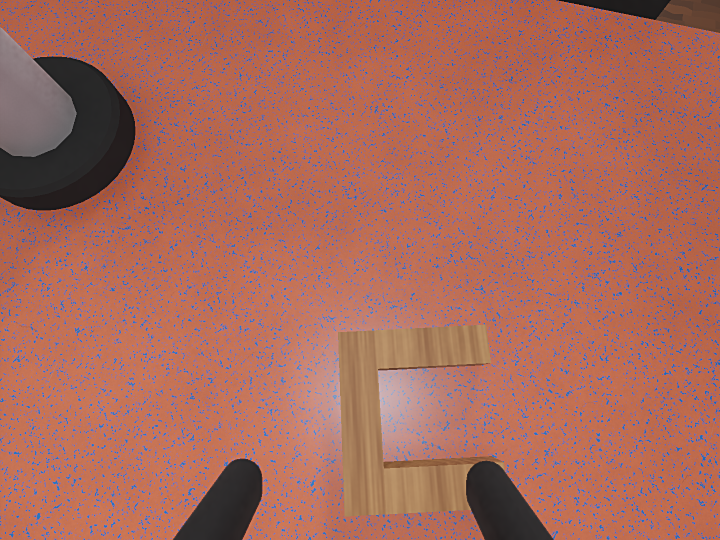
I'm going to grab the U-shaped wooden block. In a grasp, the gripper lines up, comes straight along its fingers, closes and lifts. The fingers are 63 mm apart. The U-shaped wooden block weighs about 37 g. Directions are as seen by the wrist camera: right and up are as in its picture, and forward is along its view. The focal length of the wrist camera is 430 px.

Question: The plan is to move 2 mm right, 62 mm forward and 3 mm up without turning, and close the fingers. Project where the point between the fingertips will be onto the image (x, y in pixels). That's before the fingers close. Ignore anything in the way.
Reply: (368, 409)

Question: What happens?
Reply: It's held firmly, and lifts cleanly.
